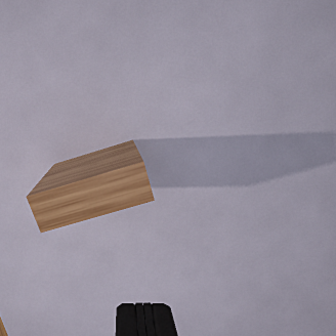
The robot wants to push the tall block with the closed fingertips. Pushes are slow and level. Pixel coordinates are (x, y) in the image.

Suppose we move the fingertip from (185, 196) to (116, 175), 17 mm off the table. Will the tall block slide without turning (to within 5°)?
No.
